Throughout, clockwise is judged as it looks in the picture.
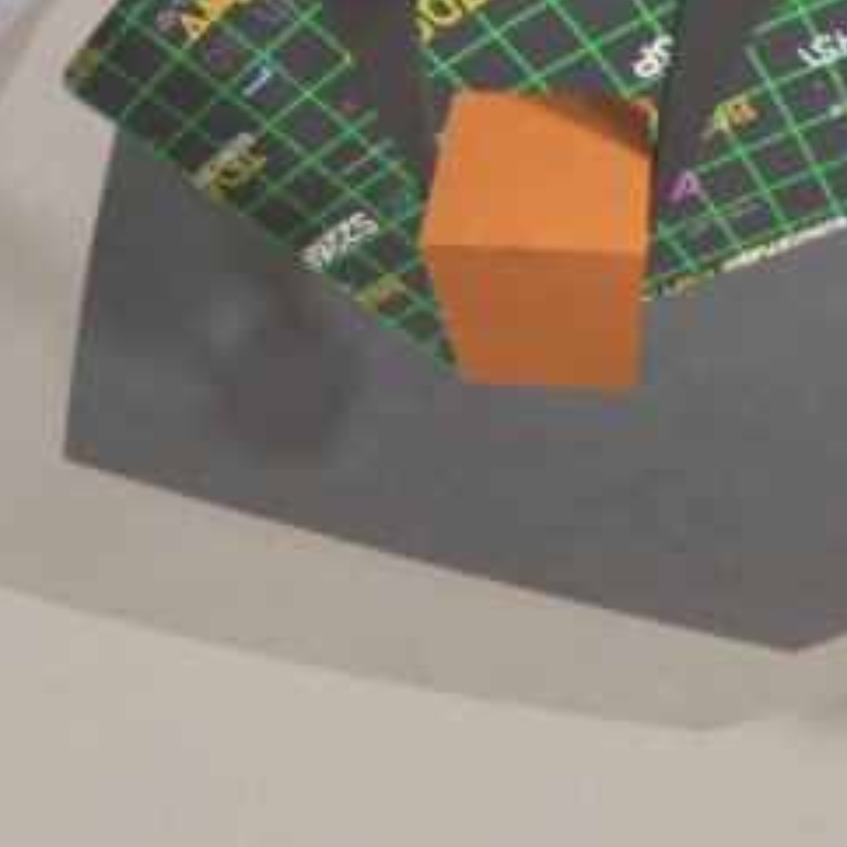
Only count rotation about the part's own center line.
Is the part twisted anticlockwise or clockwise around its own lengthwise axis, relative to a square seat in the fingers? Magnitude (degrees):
Clockwise, 6 degrees
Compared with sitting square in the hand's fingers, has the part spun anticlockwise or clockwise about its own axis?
Clockwise
